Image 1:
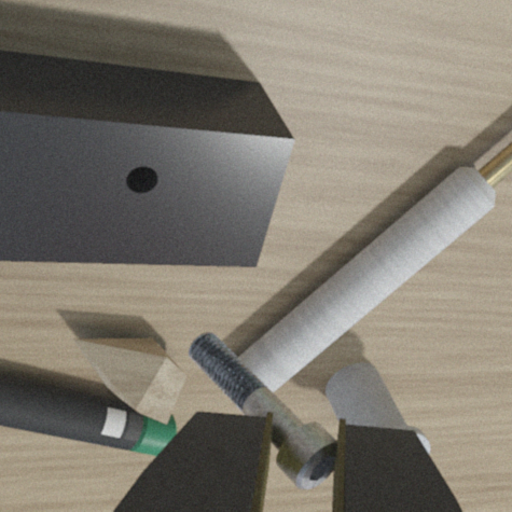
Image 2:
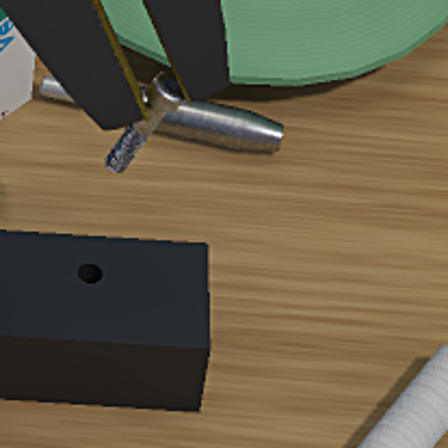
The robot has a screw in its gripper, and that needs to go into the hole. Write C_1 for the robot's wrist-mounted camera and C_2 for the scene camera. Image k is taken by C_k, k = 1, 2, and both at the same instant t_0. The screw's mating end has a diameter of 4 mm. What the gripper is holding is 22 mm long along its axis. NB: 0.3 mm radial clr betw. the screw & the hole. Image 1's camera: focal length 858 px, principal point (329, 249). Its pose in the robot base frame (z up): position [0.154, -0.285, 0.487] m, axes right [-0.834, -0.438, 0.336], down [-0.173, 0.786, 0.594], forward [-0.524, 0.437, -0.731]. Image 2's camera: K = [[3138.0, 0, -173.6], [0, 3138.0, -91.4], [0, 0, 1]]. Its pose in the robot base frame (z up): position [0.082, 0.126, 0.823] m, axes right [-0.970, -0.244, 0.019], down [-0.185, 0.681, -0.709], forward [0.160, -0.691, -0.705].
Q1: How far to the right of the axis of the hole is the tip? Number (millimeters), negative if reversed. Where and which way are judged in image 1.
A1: 0.6

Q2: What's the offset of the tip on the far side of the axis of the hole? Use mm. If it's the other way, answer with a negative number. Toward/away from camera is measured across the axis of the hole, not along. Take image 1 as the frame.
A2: 2.6

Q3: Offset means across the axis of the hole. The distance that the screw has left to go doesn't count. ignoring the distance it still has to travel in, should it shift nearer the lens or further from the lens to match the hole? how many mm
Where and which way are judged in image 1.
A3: nearer the lens, 2.6 mm

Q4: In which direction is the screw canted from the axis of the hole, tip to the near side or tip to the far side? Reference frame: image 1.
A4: Near side

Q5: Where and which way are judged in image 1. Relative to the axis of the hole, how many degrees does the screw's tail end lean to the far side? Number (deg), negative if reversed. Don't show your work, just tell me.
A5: 7
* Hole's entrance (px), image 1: (142, 180)
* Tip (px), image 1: (201, 344)
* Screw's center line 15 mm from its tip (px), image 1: (281, 427)
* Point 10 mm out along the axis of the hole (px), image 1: (155, 220)
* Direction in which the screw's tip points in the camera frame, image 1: [-0.65, -0.53, 0.54]
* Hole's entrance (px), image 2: (90, 273)
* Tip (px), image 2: (114, 165)
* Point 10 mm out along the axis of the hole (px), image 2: (94, 237)
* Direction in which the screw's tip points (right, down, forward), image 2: [-0.39, 0.67, 0.64]
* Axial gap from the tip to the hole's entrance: 32.3 mm
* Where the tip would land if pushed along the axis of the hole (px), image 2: (99, 283)
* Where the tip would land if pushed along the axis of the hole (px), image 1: (150, 193)

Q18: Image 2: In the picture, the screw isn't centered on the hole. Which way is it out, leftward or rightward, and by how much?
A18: Rightward, 1.8 mm

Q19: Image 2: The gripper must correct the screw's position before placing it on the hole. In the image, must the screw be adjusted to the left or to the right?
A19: To the left
